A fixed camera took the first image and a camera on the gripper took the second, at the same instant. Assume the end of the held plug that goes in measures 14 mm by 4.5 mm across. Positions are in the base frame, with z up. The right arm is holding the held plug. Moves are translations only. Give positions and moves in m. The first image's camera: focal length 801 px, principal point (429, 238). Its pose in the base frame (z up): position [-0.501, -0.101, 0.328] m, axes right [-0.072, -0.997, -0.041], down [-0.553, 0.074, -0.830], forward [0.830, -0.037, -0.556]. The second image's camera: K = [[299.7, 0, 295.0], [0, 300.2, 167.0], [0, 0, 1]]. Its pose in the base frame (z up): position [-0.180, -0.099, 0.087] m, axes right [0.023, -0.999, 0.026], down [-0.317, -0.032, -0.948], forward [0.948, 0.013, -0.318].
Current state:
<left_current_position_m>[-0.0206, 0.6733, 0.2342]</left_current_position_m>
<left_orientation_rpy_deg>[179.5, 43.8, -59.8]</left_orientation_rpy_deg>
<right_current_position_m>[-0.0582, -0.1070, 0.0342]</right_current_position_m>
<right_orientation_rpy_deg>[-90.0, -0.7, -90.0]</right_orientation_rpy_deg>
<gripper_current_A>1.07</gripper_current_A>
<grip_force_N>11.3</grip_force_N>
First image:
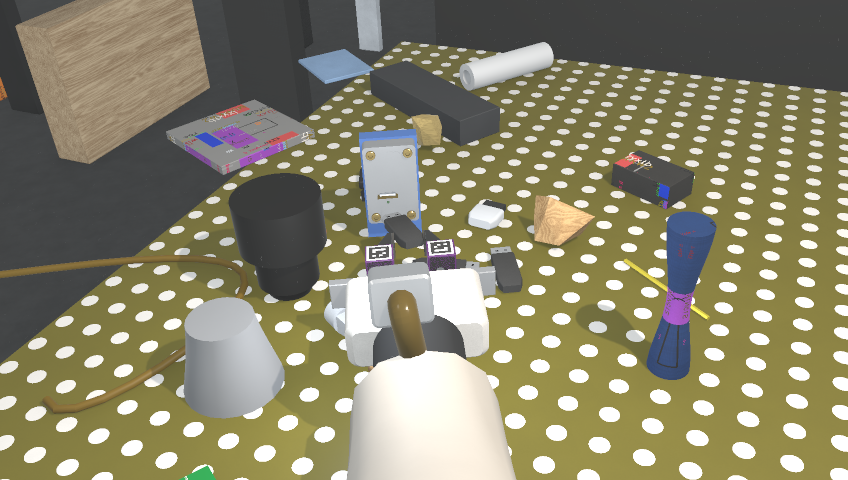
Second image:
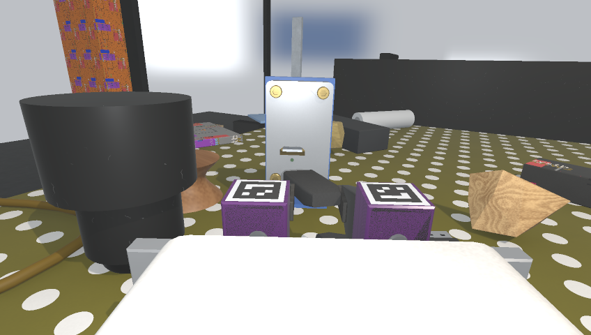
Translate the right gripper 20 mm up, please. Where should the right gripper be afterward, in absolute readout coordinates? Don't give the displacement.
[-0.0582, -0.1070, 0.0542]
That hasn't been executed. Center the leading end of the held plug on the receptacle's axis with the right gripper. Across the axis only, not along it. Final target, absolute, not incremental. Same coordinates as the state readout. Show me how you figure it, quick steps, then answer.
Now at [-0.0582, -0.1070, 0.0342]
Move by [0.0000, 0.0012, 0.0087]
x: -0.0582 + 0.0000 = -0.0582
y: -0.1070 + 0.0012 = -0.1058
z: 0.0342 + 0.0087 = 0.0429
Final answer: [-0.0582, -0.1058, 0.0429]
